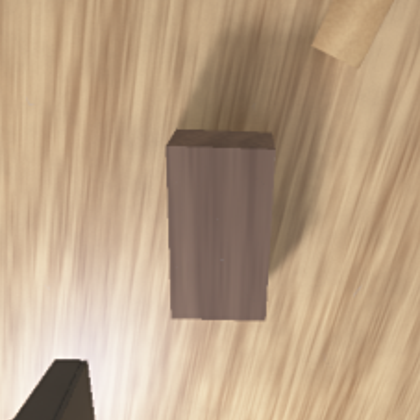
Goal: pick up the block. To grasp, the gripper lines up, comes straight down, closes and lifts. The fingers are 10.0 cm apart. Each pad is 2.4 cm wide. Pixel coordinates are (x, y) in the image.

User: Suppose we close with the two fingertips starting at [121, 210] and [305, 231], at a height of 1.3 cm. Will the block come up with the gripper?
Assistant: Yes.
